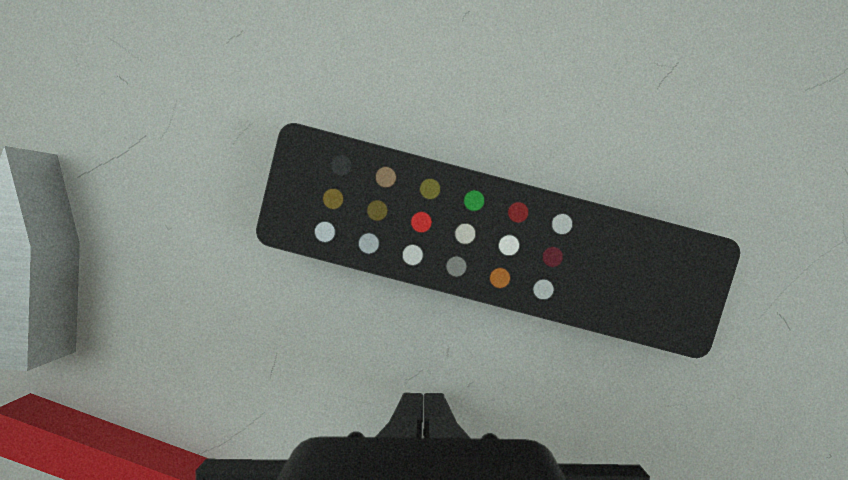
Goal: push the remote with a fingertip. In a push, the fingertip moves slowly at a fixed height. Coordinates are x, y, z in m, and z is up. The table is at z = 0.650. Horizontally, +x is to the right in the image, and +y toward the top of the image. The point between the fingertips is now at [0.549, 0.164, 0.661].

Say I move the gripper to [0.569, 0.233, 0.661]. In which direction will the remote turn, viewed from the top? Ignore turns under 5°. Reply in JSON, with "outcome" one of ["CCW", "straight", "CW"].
{"outcome": "CW"}

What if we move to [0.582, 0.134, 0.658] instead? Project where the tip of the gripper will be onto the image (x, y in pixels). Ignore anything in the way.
[506, 473]

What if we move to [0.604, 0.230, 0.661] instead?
[570, 227]
